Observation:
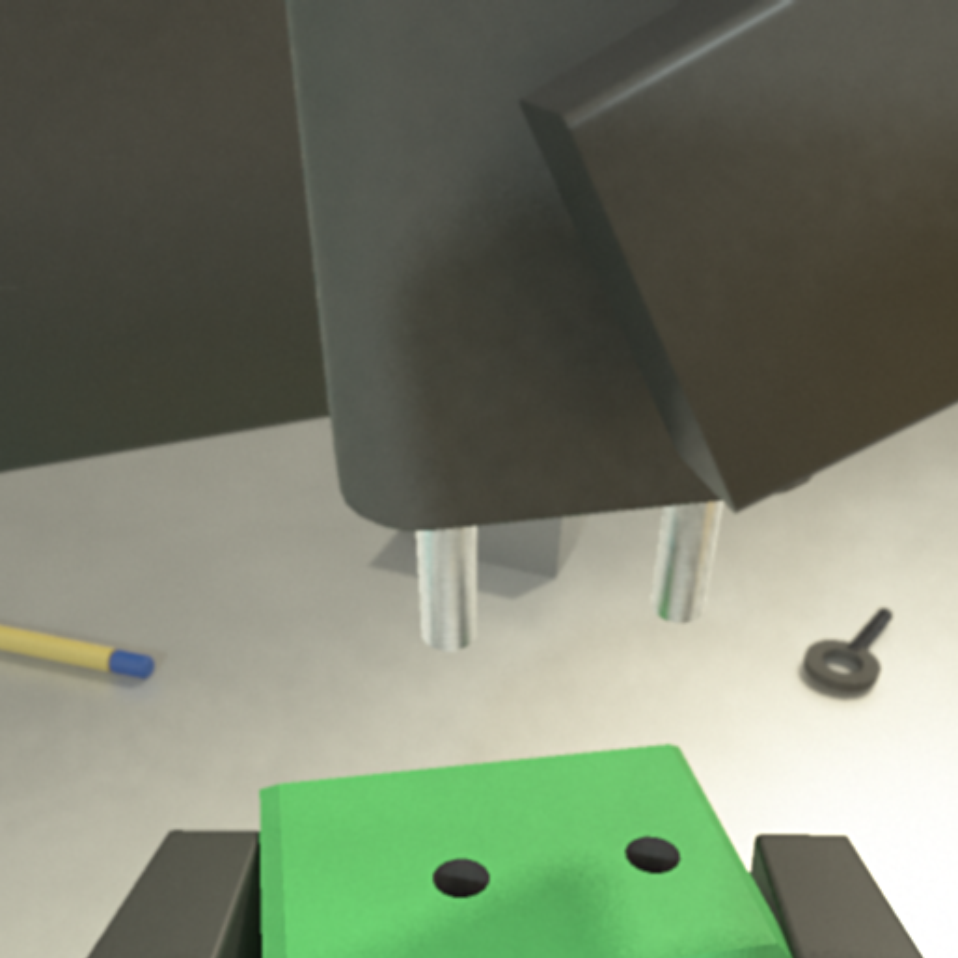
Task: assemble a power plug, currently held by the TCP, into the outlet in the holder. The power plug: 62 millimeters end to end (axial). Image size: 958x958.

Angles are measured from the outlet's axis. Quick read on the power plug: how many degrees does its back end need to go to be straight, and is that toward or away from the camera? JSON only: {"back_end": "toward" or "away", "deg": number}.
{"back_end": "away", "deg": 10}
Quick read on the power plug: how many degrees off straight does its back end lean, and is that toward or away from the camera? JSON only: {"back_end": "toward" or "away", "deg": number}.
{"back_end": "toward", "deg": 10}
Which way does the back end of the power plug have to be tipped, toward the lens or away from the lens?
Away from the lens
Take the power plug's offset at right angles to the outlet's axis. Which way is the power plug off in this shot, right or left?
It's off to the left.
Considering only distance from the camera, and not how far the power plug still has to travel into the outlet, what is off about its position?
It is too close to the camera
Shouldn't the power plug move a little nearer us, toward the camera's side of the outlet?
No
